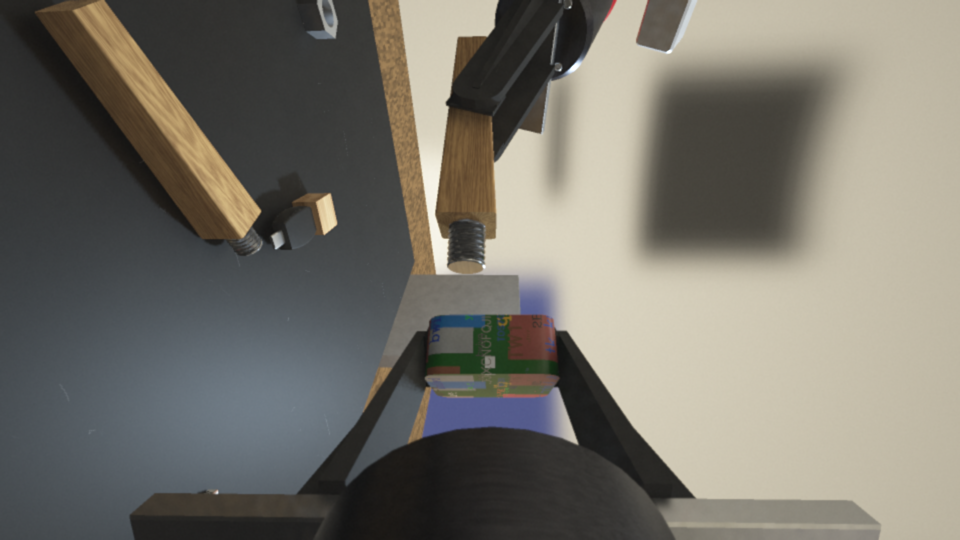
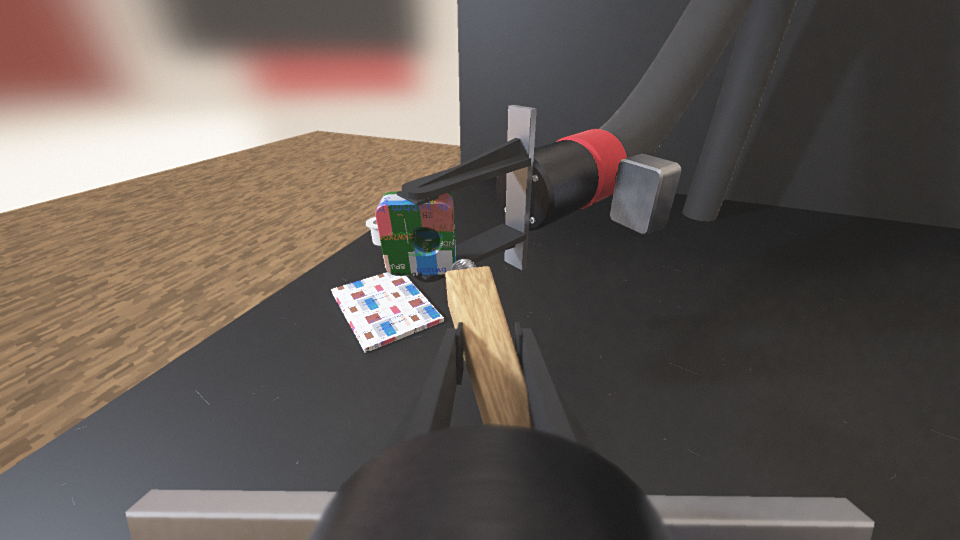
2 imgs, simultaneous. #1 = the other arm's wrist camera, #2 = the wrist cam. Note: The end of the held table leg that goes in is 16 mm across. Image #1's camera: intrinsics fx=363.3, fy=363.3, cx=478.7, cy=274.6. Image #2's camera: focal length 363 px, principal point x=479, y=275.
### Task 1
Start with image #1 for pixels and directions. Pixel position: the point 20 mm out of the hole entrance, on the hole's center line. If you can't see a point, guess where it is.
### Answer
x=490, y=288

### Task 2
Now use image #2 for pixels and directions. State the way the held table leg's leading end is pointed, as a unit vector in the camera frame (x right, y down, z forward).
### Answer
[-0.19, -0.54, 0.82]

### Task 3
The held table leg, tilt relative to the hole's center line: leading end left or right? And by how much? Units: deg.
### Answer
9 degrees left

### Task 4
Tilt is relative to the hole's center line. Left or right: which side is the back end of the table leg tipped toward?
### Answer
Right

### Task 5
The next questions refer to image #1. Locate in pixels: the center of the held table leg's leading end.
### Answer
x=465, y=267

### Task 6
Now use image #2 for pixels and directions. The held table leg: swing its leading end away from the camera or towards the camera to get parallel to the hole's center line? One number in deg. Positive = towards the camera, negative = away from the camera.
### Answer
2

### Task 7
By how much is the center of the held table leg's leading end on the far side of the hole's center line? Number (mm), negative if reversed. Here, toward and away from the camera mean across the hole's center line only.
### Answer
7

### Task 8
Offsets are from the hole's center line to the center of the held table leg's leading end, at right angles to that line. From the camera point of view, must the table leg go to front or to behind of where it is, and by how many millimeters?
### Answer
To front, 7 mm

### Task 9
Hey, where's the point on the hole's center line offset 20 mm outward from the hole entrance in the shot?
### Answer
x=423, y=258

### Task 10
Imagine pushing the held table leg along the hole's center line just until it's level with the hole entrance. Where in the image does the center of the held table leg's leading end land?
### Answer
x=463, y=254

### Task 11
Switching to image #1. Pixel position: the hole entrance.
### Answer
x=491, y=329

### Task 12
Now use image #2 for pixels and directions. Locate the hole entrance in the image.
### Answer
x=426, y=241

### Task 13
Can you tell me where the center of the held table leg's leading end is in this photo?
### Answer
x=463, y=269

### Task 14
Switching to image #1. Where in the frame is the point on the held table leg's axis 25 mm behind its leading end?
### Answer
x=467, y=213

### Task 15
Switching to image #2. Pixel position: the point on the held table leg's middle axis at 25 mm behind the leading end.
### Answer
x=470, y=293

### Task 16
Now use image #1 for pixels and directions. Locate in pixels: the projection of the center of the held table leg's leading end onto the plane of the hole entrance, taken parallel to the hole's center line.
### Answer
x=464, y=309

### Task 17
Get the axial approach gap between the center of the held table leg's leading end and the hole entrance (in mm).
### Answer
18
